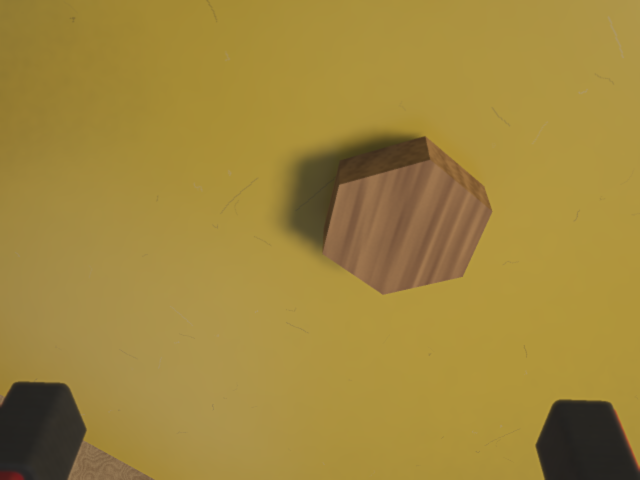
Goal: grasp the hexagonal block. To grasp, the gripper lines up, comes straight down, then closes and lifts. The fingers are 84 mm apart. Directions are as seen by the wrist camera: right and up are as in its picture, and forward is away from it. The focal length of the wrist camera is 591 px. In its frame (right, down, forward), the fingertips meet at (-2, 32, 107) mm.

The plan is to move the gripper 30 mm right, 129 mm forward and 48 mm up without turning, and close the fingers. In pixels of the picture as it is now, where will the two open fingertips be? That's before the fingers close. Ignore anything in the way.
(284, 197) and (495, 203)

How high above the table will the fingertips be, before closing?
6 mm

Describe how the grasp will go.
It's held firmly, and lifts cleanly.
